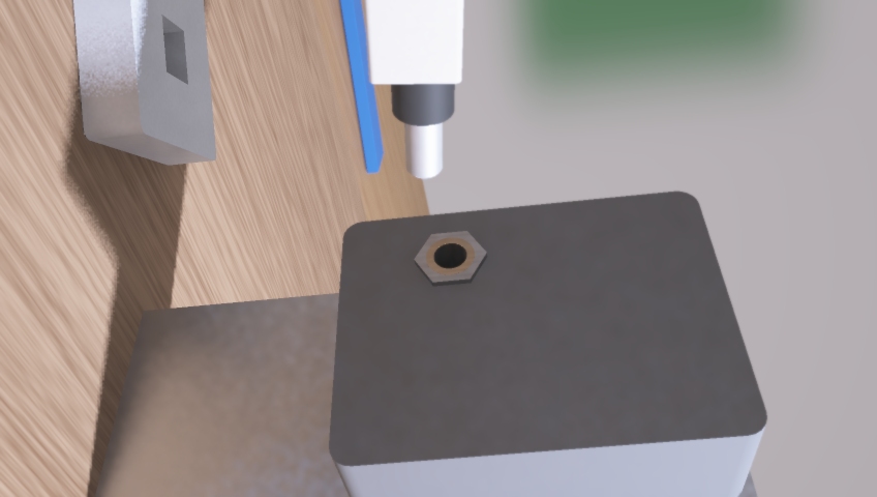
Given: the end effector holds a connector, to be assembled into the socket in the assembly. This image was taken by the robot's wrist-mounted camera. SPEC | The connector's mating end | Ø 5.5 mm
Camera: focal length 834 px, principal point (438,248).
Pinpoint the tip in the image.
(424,170)

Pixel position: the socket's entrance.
(450,255)

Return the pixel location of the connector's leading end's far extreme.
(422,163)

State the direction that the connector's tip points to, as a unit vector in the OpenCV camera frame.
[0.00, 0.75, 0.67]

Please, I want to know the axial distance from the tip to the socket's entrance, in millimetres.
23.1 mm

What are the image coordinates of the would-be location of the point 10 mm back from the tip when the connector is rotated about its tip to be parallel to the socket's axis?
(415,120)

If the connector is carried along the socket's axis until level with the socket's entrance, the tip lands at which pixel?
(441,267)

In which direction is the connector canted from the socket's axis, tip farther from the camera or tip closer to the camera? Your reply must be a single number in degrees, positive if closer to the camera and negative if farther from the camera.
6

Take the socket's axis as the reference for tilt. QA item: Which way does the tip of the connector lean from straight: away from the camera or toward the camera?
The tip leans 6° toward the camera.

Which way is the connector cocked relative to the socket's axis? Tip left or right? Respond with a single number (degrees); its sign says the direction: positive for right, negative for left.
-7

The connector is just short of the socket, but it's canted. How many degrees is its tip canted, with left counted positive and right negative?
+7°

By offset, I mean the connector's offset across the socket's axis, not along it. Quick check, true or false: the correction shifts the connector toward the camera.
False

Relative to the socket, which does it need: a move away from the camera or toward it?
away
